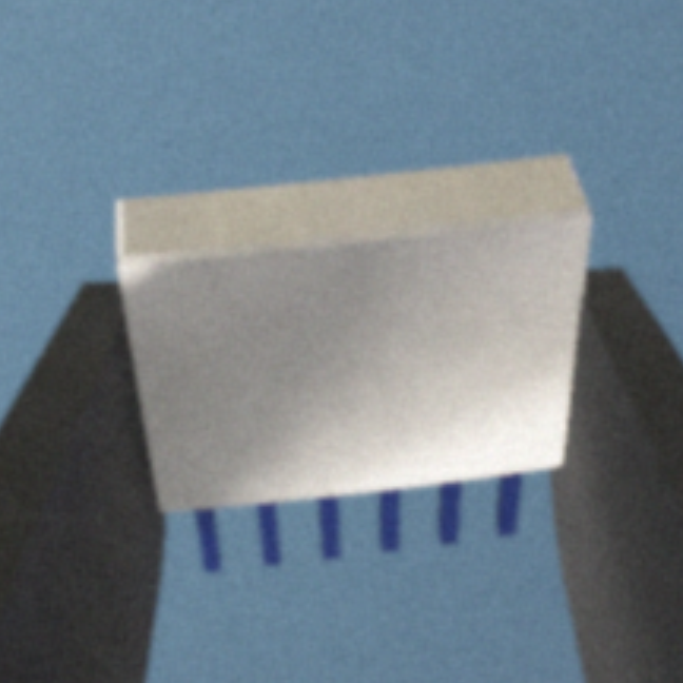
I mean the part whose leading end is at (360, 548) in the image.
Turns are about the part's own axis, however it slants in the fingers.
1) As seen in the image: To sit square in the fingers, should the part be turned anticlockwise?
No

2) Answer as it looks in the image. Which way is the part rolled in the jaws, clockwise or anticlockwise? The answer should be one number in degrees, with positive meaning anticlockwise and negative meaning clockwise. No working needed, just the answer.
6.9
